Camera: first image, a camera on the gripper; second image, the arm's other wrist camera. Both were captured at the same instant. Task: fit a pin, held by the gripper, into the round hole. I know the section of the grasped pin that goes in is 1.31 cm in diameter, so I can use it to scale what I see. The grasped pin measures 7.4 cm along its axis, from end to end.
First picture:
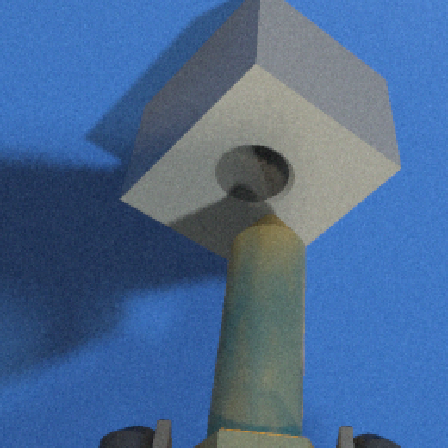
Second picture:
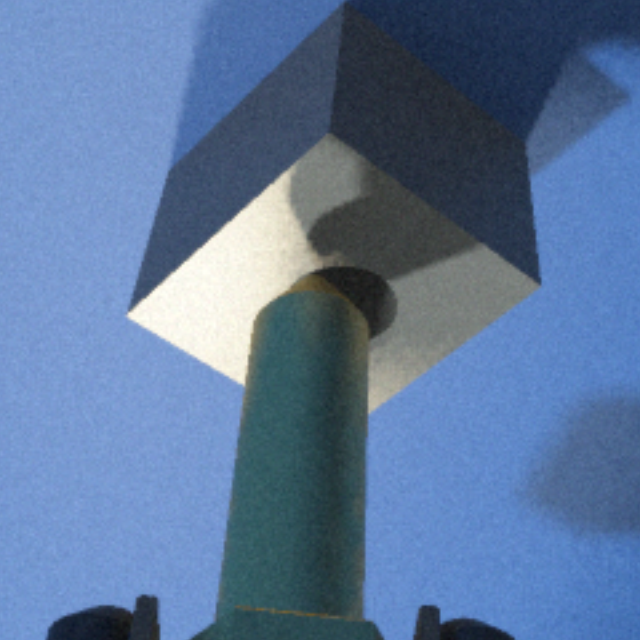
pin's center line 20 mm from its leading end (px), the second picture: x=304, y=418
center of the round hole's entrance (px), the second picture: x=343, y=310
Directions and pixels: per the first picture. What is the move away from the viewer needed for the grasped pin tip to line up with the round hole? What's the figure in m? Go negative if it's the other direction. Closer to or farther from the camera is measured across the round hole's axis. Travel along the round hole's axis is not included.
-0.0072
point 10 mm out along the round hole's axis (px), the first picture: x=249, y=216
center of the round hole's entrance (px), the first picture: x=252, y=177
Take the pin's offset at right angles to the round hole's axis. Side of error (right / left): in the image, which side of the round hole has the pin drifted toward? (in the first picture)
Right
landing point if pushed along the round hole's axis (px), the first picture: x=271, y=207
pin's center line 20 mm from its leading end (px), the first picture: x=264, y=307
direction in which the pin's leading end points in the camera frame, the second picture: [-0.03, -0.58, 0.81]
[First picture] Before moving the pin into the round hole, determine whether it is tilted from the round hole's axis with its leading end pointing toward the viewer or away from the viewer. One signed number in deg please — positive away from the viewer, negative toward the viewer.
0
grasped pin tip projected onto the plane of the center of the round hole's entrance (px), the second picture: x=316, y=265
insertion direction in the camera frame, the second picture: [0.00, -0.58, 0.81]
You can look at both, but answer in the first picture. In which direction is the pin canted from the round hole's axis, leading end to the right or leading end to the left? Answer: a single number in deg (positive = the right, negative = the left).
2
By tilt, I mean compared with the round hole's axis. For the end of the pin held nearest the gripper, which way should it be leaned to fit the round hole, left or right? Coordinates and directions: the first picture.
right
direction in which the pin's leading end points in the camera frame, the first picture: [-0.03, -0.58, 0.81]
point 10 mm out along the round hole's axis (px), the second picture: x=338, y=371
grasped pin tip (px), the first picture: x=270, y=220
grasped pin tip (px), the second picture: x=314, y=284
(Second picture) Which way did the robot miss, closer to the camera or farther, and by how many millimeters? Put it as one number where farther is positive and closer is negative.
-7.2 mm
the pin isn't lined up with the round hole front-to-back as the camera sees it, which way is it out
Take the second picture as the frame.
forward, toward the camera
